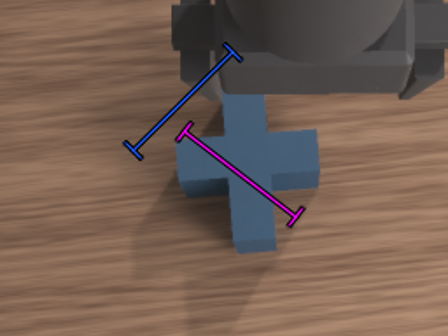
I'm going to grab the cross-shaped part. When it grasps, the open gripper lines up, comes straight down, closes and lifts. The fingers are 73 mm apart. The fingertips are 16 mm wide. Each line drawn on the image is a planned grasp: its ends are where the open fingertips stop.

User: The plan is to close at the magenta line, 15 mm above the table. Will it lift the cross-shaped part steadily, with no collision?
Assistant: Yes
